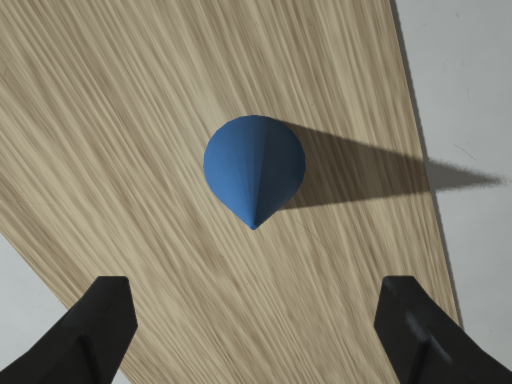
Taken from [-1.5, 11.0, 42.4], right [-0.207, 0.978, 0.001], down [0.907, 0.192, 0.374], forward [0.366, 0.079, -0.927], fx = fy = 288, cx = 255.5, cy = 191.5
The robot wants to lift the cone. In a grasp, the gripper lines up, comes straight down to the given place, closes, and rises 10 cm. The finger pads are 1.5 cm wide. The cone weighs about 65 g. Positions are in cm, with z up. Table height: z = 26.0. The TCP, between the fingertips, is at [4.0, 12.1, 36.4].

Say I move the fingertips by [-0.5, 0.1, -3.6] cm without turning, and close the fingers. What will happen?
It's held firmly, and lifts cleanly.

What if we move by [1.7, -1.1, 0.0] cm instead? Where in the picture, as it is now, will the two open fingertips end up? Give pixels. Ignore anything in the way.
[91, 342] and [318, 341]

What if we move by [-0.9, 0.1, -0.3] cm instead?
[146, 266] and [390, 266]

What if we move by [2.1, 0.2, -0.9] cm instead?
[146, 333] and [347, 333]

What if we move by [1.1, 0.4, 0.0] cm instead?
[146, 334] and [376, 334]

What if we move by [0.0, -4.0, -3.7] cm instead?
[65, 212] and [237, 211]
